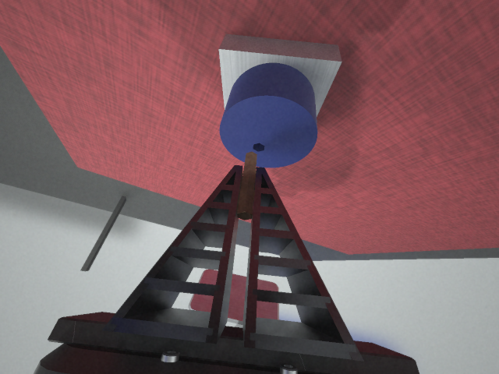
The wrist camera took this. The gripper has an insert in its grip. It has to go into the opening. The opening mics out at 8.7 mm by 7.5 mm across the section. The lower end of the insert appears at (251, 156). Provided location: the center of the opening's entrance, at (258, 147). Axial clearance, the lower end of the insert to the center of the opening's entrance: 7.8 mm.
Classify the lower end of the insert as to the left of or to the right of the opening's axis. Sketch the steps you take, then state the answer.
Tip at (251, 156), opening at (258, 147)
Gap along the axis ≈ 7.8 mm
Pushed straight in, it lands at (252, 146)
Its miss has a component of 5.8 px left
Scale that way ≈ 1.5 px/mm
Offset = 5.8 / 1.5 = 3.9 mm
=> Left

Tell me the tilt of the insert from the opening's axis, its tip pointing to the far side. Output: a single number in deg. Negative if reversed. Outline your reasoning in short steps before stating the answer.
If it were straight, the insert would be seen about 52° from end-on
It's seen about 40° from end-on
Its rear end leans 52 - 40 = 12° to the near side, so its tip points to the far side
=> 12

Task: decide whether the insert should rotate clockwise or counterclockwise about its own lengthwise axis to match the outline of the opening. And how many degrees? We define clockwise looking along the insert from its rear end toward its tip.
Can't tell exactly from this view: somewhere between 5° clockwise and 23° counterclockwise. A closer look or another angle would help.
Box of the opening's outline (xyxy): [253, 143, 264, 151]
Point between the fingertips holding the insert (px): (248, 175)
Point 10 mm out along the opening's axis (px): (257, 159)
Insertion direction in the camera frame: [0.15, -0.86, 0.49]
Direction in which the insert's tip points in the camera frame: [0.09, -0.75, 0.65]
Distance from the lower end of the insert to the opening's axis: 3.9 mm
